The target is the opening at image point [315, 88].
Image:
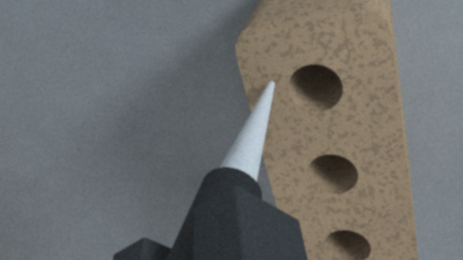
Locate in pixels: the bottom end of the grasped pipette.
(271, 84)

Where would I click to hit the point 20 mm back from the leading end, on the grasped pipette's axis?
(257, 122)

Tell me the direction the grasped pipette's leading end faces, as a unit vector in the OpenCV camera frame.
[0.27, -0.49, 0.83]

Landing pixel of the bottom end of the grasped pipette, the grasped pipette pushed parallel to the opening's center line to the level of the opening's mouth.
(272, 82)

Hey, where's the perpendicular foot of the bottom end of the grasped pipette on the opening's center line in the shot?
(314, 90)

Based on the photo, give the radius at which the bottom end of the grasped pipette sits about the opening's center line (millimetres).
11.7
